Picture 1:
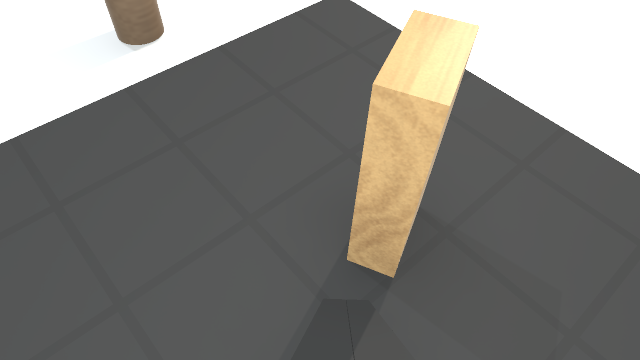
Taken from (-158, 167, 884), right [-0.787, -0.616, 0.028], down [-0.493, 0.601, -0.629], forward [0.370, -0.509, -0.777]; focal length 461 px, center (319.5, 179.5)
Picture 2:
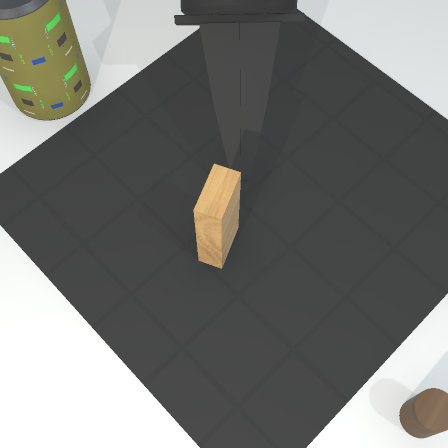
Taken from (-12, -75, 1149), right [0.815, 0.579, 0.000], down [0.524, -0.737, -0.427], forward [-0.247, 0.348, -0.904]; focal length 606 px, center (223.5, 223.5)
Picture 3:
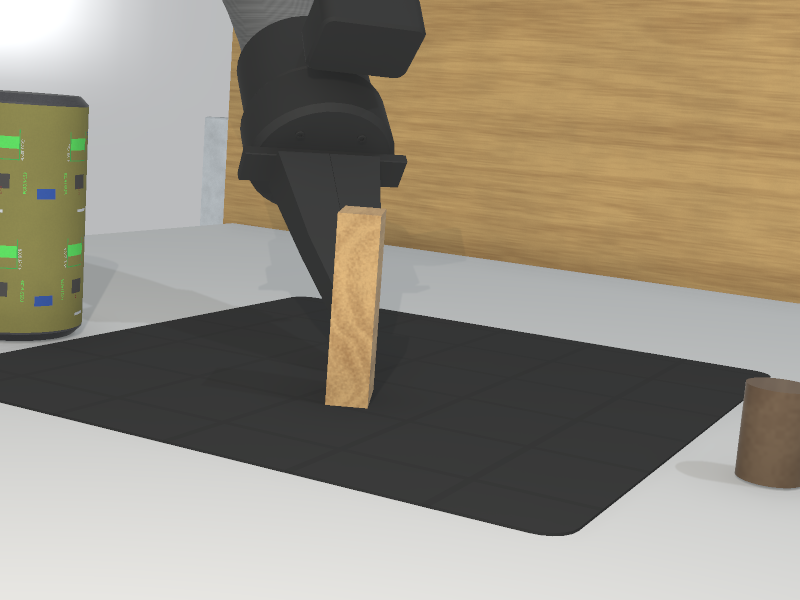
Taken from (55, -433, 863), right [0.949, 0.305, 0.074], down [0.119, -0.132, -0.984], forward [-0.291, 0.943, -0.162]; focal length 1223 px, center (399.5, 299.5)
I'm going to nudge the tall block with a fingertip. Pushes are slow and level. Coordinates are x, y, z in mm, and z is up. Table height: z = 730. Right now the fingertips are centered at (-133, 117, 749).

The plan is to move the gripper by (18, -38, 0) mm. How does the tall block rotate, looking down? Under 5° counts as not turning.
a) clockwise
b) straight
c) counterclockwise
a

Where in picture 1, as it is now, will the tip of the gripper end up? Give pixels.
(365, 209)

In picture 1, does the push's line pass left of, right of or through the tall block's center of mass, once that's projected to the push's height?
Left of it

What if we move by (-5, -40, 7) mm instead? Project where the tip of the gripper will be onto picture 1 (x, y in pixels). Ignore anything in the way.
(429, 230)
